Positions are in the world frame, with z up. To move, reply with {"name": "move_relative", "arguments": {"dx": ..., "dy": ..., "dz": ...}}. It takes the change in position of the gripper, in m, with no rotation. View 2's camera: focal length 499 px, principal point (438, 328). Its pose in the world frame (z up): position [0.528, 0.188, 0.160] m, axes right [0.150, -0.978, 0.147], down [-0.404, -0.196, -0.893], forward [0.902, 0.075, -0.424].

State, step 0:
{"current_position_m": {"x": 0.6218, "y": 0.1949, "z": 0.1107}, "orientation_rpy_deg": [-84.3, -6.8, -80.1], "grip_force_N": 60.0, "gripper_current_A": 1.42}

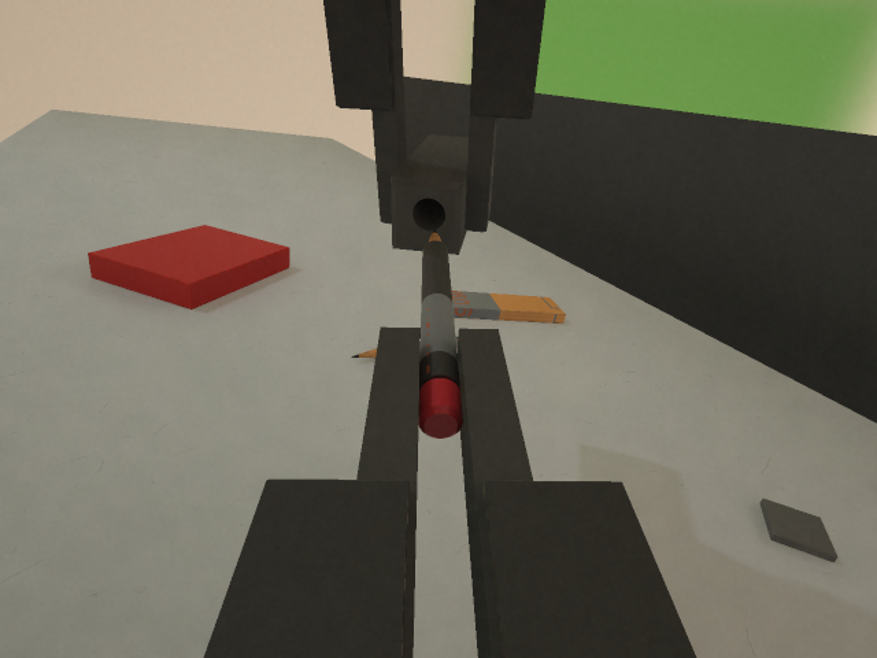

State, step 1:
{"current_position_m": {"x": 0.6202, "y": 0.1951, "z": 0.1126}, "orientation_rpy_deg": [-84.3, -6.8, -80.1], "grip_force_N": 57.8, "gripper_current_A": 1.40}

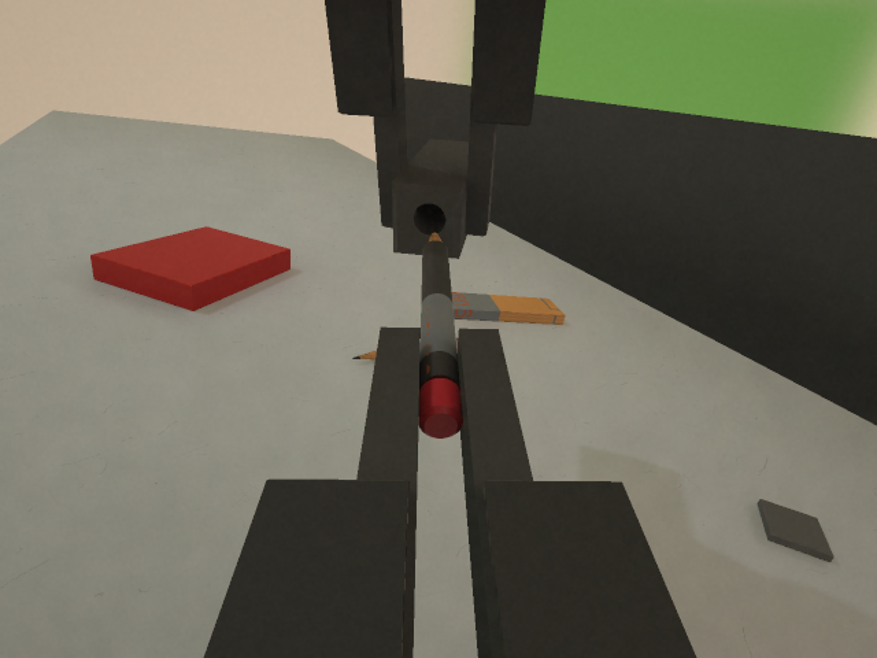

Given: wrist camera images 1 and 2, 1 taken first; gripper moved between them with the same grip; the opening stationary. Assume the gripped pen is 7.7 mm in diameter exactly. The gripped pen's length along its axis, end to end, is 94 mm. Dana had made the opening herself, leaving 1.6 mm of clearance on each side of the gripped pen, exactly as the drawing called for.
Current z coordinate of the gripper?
0.1126 m

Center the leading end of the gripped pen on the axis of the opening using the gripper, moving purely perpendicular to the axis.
{"name": "move_relative", "arguments": {"dx": -0.0004, "dy": 0.0024, "dz": 0.0030}}
